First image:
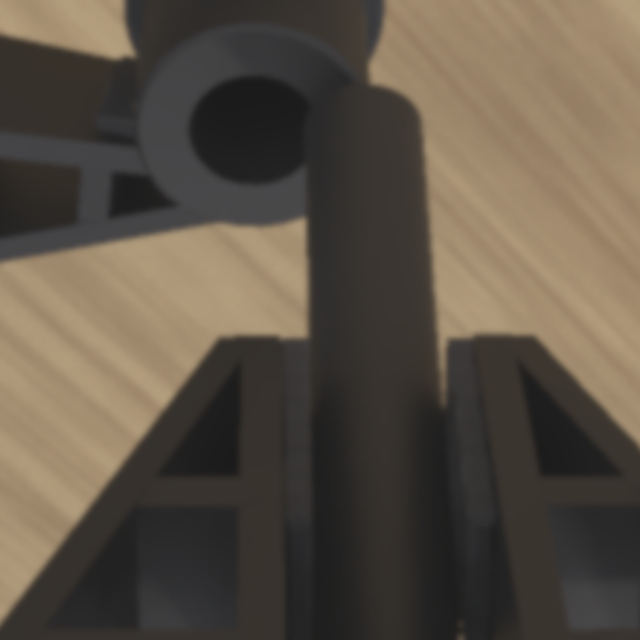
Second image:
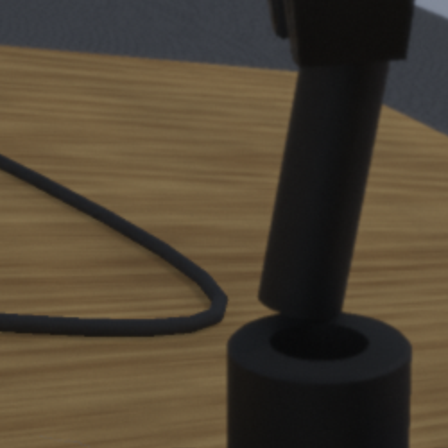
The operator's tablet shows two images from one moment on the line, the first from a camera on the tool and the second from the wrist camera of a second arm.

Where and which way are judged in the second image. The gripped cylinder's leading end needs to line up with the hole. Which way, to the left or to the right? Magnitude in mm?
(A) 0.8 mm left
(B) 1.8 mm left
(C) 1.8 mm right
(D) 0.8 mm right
C
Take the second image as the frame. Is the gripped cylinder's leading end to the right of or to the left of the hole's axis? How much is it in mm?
Left, 1.8 mm
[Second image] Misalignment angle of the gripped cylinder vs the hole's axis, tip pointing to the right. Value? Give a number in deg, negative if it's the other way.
-9.6
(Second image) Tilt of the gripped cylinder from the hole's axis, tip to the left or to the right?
Left
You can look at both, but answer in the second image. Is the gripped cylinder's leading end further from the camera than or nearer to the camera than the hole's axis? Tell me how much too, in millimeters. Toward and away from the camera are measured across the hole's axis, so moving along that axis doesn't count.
Further, 7.3 mm
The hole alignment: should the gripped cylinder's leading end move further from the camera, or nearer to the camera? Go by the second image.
Nearer
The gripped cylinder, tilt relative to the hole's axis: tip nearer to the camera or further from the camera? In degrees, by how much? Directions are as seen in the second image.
Nearer, 1.2 deg
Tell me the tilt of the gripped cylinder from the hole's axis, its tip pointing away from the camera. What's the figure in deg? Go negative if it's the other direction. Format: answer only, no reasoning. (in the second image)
-1.2
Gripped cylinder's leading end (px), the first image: (363, 128)
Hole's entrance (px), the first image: (253, 130)
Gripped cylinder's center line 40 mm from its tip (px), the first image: (386, 630)
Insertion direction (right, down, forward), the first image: [0.01, -0.42, 0.91]
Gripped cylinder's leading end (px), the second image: (299, 303)
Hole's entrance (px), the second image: (319, 341)
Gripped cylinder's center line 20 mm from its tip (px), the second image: (338, 98)
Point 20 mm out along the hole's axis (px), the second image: (321, 124)
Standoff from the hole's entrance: 0.8 mm
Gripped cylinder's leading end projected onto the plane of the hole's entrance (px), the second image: (299, 311)
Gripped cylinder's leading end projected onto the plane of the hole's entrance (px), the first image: (363, 121)
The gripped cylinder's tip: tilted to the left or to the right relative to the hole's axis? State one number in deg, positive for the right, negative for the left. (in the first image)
0.5
